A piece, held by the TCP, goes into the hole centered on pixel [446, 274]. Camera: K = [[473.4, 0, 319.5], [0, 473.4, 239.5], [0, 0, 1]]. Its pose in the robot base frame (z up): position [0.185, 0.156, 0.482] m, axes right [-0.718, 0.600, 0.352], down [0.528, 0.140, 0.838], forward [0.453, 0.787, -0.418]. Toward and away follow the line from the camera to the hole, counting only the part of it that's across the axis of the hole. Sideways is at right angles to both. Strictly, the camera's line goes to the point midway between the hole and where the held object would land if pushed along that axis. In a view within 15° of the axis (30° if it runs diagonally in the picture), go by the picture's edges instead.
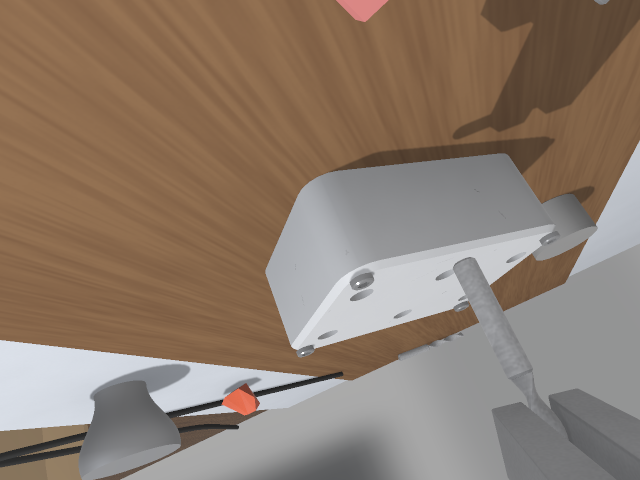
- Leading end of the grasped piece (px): (462,261)
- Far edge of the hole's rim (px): (447,277)
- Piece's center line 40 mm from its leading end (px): (537,408)
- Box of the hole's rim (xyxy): [435, 268, 456, 280]
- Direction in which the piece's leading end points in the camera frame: [-0.32, -0.85, 0.41]
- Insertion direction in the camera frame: [-0.35, -0.84, 0.42]
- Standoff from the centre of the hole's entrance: 0.0054 m
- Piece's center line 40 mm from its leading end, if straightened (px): (543,405)
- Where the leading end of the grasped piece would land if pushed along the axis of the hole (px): (453,245)
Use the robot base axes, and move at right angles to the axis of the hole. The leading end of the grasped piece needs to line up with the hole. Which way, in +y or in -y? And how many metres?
+y, 0.0221 m
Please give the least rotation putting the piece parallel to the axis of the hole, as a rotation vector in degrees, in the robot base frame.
[-1, -2, 0]
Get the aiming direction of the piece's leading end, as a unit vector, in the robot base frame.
[-0.03, 0.01, -1.00]
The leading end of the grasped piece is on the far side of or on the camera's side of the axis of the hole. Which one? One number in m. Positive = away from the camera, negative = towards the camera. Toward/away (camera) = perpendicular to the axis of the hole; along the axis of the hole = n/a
-0.0248
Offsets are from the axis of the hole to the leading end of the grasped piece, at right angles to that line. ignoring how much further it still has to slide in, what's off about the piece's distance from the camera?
it's too close
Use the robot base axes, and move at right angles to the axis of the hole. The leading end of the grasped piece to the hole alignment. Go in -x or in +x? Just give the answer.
+x
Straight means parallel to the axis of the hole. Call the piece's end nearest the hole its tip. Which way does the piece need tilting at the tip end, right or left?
Left
